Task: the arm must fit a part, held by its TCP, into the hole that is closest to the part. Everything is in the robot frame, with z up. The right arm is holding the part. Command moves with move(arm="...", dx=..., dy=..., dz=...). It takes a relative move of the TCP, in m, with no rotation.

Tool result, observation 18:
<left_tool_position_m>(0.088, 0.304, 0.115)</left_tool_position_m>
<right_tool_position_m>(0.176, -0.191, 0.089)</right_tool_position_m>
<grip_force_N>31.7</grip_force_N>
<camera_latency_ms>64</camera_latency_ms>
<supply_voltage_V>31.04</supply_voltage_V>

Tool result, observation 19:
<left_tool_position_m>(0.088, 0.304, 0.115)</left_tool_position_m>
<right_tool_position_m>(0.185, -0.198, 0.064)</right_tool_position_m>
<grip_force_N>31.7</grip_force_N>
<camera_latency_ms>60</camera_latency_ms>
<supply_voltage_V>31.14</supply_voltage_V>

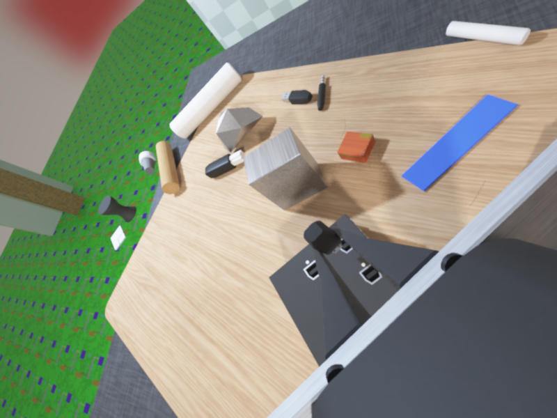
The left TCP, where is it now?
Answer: (0.088, 0.304, 0.115)
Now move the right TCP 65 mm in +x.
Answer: move(arm="right", dx=0.065, dy=0.000, dz=0.000)
